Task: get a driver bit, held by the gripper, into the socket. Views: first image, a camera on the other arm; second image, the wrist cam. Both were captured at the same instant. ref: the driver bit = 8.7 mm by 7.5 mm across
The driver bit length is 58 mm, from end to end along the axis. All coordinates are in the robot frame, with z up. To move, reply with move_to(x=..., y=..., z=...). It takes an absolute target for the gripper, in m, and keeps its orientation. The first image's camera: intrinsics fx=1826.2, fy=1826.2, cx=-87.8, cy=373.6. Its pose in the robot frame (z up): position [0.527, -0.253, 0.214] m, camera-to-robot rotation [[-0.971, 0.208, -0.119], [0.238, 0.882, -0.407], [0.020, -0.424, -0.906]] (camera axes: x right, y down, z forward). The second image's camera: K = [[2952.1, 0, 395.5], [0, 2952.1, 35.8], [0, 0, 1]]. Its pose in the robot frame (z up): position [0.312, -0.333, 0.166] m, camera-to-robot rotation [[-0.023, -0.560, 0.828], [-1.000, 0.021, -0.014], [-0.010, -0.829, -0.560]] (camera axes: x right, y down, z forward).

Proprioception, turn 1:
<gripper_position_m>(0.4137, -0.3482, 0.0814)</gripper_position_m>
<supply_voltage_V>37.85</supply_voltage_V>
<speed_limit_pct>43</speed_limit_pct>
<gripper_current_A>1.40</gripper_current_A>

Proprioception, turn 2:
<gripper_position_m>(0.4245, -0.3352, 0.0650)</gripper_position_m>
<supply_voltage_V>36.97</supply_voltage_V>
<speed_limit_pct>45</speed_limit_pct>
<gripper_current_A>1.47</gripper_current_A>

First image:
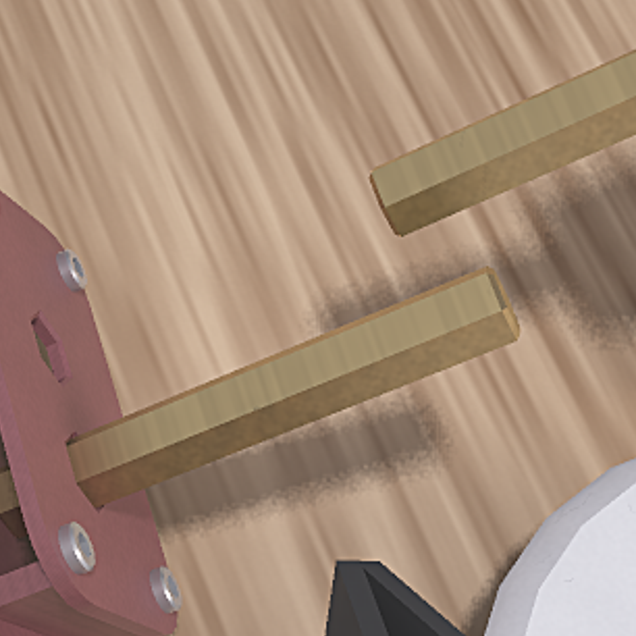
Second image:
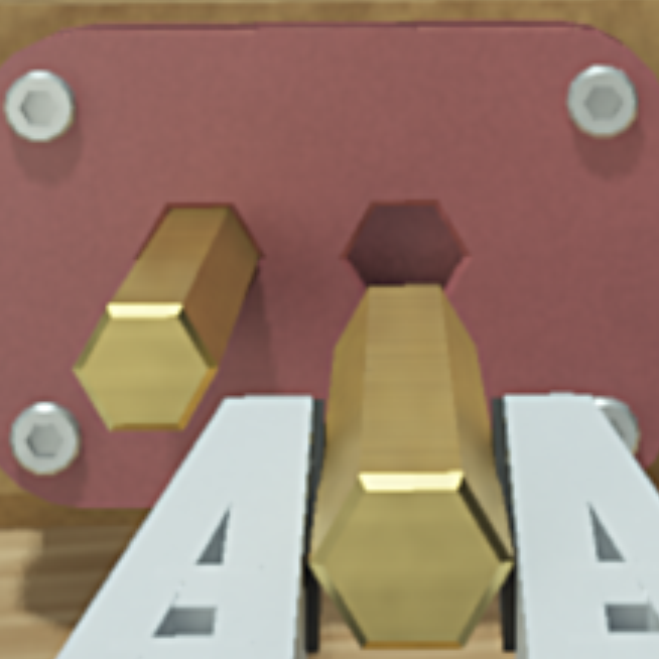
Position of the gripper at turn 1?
(0.4137, -0.3482, 0.0814)
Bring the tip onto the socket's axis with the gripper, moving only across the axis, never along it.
move_to(x=0.4245, y=-0.3352, z=0.0650)
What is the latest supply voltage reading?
36.97 V
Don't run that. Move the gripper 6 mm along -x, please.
move_to(x=0.4185, y=-0.3352, z=0.0650)
